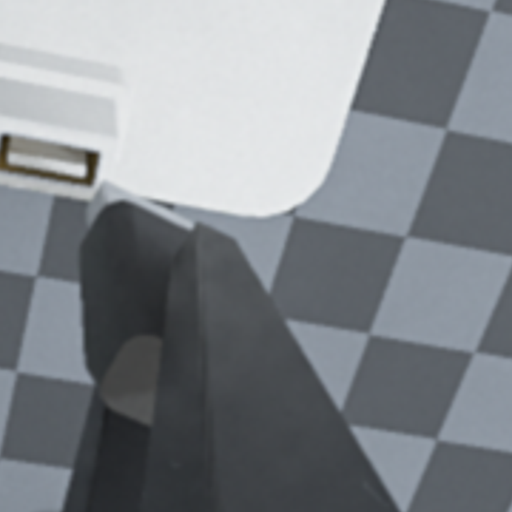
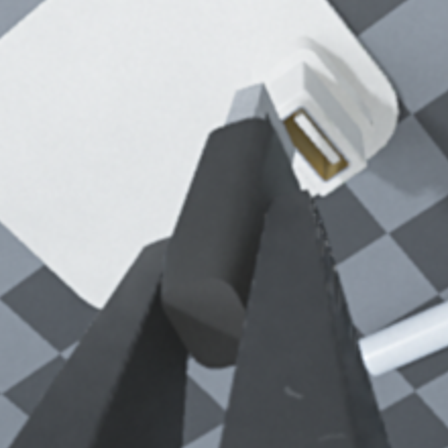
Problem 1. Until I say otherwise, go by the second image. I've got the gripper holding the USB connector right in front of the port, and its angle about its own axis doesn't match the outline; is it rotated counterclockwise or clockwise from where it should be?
It's rotated 16° clockwise from where it should be.

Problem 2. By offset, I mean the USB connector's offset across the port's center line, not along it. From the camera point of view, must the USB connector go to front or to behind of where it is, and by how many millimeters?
To behind, 8.6 mm

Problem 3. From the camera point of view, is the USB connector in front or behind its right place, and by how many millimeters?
In front, 8.6 mm

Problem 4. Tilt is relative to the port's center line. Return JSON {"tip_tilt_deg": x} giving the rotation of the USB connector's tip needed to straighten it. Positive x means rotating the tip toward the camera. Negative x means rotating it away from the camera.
{"tip_tilt_deg": -5}

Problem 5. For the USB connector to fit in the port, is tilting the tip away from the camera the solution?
Yes

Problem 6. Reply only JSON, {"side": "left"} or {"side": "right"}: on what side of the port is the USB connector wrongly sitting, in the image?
{"side": "left"}

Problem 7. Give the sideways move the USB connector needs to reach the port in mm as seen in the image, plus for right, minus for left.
+7.1 mm

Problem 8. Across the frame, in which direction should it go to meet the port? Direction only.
right

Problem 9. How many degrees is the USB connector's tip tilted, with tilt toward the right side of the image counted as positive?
5°
